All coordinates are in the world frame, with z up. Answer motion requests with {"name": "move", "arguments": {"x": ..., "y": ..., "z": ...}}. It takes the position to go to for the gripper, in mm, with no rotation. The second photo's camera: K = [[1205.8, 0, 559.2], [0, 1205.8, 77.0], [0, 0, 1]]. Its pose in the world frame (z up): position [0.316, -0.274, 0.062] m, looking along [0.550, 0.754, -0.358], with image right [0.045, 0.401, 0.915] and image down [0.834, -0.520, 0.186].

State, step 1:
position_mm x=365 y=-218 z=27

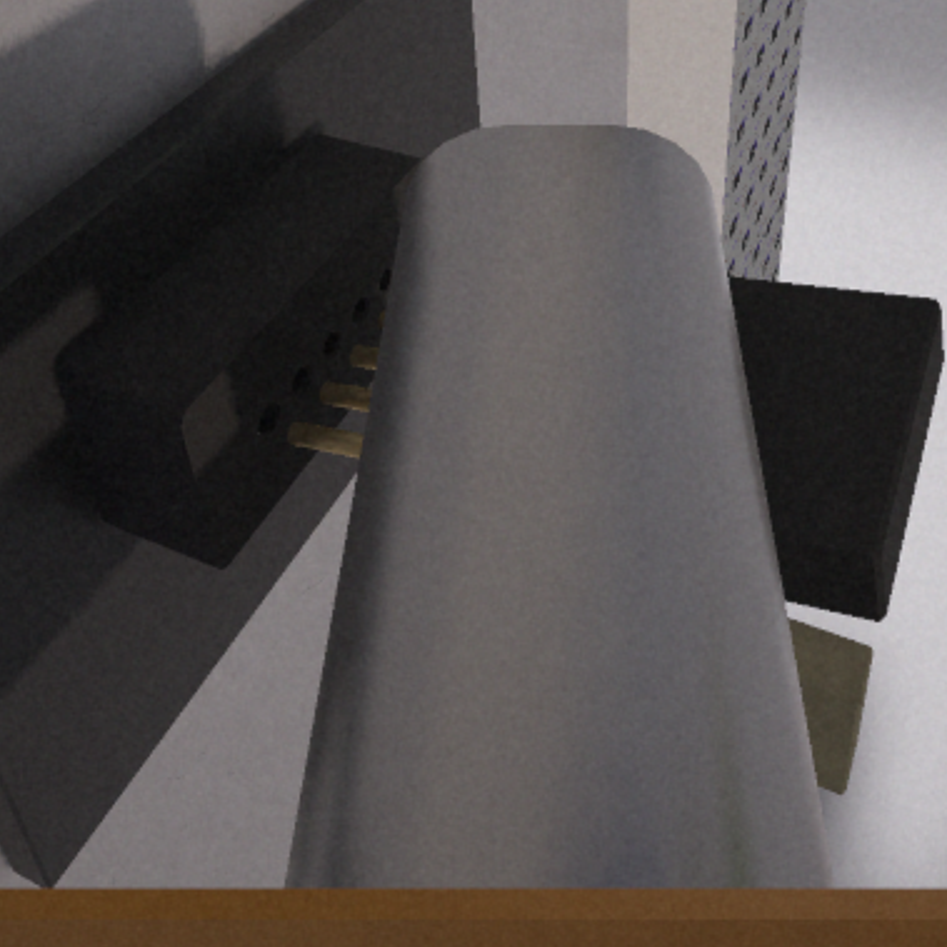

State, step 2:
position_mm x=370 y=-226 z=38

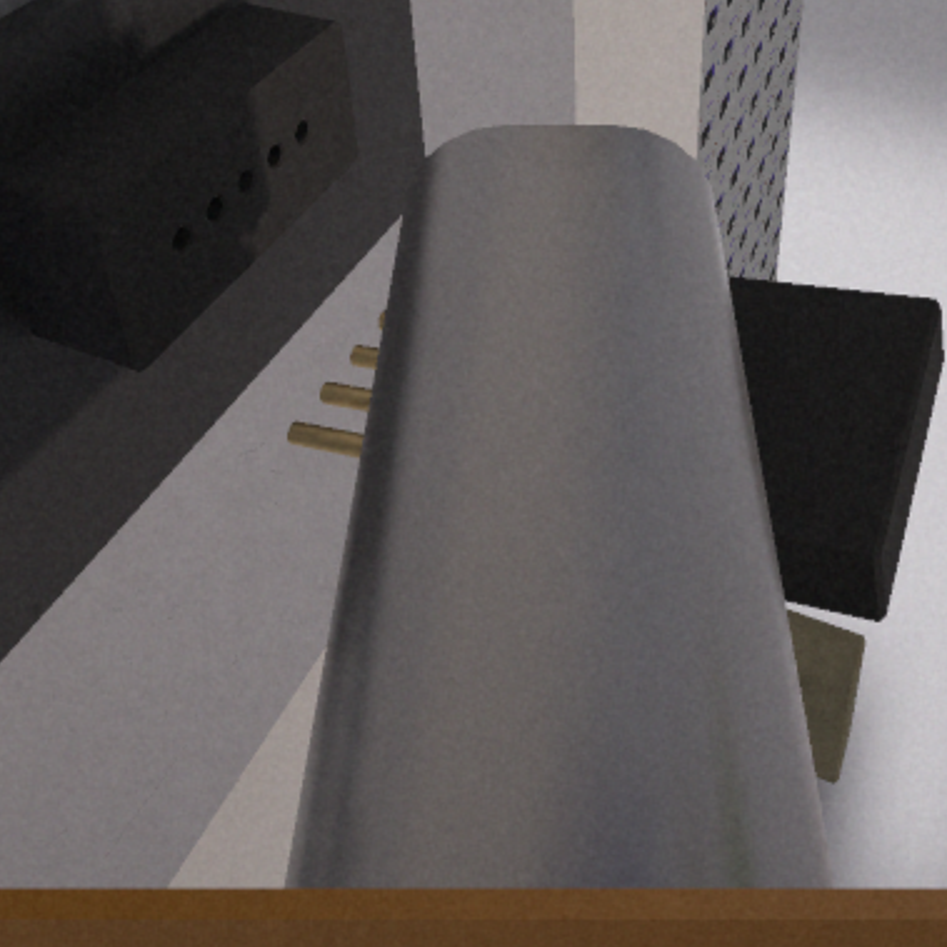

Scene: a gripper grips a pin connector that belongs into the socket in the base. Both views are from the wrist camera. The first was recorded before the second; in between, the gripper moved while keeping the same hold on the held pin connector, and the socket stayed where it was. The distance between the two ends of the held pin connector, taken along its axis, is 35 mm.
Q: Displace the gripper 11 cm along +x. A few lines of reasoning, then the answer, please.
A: Now at x=370 y=-226 z=38
Move by x=110 y=0 z=0
x: 370 + 110 = 480
y: -226 + 0 = -226
z: 38 + 0 = 38
So: {"name": "move", "arguments": {"x": 480, "y": -226, "z": 38}}

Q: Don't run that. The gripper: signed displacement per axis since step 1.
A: x=5 y=-8 z=11

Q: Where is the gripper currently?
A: x=370 y=-226 z=38
